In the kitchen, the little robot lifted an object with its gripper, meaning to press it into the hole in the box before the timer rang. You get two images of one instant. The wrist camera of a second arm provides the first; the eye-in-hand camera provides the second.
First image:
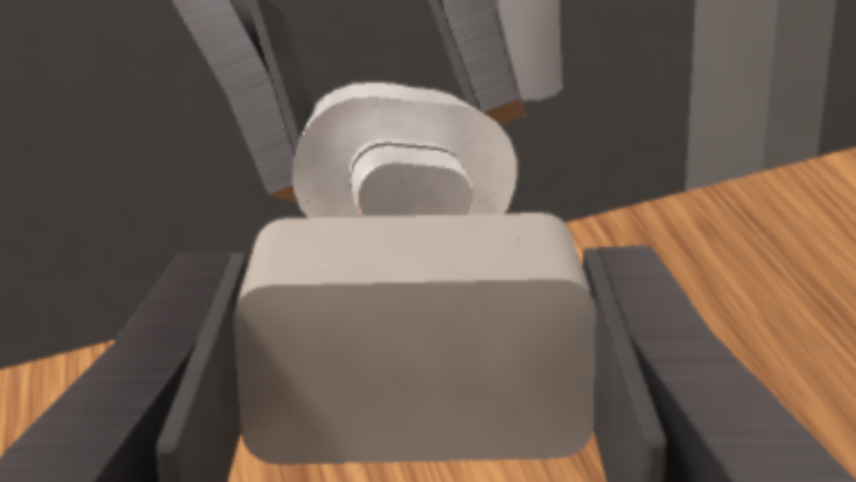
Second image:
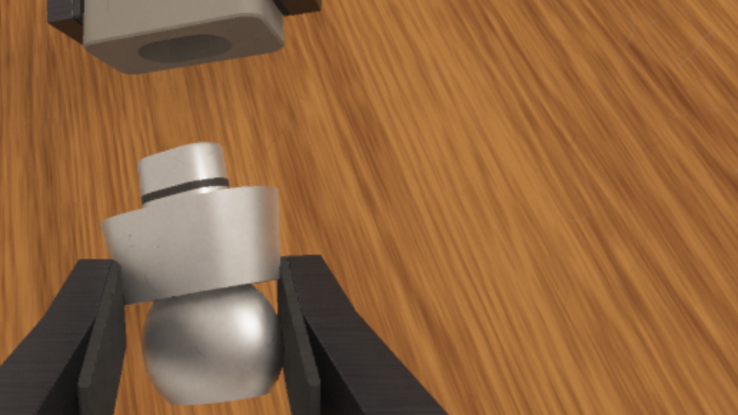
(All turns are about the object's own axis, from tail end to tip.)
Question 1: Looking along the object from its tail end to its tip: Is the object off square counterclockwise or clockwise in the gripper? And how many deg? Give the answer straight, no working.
counterclockwise, 30°

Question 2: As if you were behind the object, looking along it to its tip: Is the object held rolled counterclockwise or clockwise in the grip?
counterclockwise

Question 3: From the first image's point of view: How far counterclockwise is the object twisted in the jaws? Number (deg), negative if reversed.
-30
